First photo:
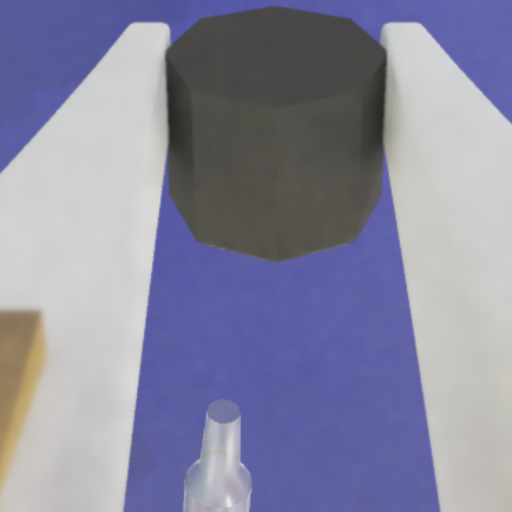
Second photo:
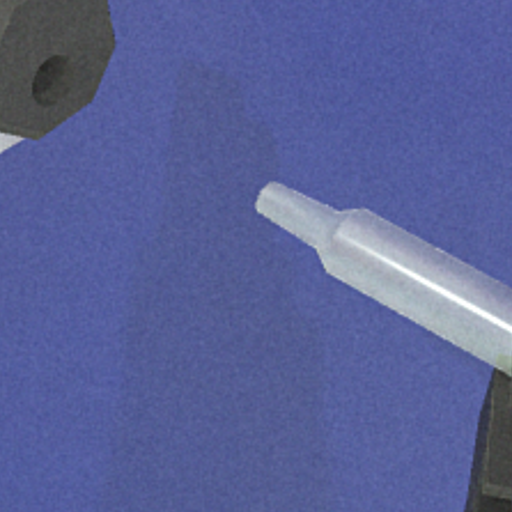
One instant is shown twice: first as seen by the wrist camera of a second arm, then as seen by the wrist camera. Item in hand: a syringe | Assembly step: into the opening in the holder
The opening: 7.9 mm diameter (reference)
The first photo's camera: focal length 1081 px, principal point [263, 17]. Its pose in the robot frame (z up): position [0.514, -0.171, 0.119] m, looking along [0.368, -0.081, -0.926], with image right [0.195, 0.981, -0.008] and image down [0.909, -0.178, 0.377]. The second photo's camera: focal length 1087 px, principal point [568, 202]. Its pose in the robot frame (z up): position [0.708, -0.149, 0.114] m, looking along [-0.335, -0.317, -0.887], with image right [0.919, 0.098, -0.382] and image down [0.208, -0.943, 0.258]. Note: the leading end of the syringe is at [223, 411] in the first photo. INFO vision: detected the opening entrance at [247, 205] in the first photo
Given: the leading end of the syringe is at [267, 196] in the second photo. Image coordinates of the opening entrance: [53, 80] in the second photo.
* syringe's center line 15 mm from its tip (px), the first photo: [217, 489]
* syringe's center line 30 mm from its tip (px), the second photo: [453, 299]
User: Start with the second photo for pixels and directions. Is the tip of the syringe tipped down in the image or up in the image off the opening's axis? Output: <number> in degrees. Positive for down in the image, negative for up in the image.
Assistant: -4
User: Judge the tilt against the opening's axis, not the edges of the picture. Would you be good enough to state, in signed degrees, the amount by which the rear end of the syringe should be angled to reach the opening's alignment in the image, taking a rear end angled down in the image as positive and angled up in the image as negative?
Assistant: -4°
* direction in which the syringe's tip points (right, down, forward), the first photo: [0.07, -0.92, -0.40]
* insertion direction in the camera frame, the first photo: [0.00, -0.91, -0.42]
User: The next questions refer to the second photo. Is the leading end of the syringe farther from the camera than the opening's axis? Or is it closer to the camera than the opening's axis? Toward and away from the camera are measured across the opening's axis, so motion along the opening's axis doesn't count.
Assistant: farther
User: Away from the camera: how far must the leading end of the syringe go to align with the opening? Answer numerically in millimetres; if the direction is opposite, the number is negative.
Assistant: -2.9
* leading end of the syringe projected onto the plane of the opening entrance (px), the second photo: [58, 103]
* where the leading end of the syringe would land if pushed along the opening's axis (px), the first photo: [219, 199]
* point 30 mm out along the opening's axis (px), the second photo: [229, 158]
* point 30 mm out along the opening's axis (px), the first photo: [249, 386]
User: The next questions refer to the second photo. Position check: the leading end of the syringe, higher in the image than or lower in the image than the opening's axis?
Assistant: lower
